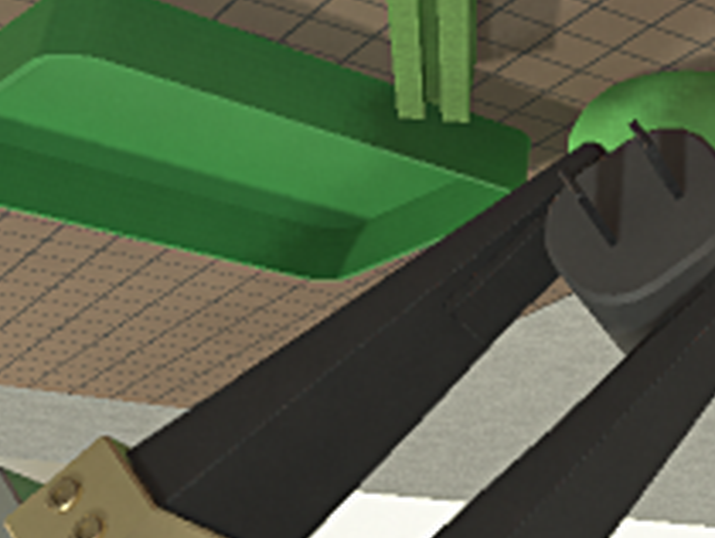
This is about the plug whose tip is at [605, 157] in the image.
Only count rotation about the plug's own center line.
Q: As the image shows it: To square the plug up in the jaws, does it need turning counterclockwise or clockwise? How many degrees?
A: Counterclockwise, 9.5°
